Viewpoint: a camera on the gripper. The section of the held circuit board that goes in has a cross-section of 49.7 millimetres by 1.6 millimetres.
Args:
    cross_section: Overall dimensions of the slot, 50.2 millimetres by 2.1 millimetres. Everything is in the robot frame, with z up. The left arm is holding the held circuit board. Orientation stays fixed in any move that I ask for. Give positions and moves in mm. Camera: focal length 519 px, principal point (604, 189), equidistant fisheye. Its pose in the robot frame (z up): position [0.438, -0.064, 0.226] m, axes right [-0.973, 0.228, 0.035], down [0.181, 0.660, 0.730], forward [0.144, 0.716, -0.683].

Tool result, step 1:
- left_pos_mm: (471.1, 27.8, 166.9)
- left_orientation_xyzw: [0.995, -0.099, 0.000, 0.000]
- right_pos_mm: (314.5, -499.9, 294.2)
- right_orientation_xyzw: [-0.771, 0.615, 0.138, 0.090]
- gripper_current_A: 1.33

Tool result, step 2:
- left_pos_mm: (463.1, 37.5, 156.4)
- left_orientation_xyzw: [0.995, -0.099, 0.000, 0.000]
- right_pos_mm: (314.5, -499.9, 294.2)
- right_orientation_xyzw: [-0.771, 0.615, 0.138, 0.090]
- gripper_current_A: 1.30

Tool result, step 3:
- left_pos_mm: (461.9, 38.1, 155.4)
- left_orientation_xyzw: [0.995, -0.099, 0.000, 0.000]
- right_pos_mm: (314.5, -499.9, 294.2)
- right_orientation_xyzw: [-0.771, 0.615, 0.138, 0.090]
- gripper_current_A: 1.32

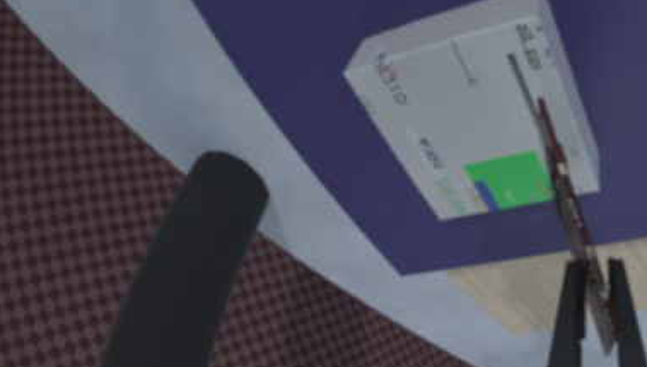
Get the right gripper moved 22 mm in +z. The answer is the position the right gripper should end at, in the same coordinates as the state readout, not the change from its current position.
(314.5, -499.9, 316.2)

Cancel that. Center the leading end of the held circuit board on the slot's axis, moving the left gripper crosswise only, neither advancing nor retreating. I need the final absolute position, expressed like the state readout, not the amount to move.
(465.2, 39.0, 155.4)
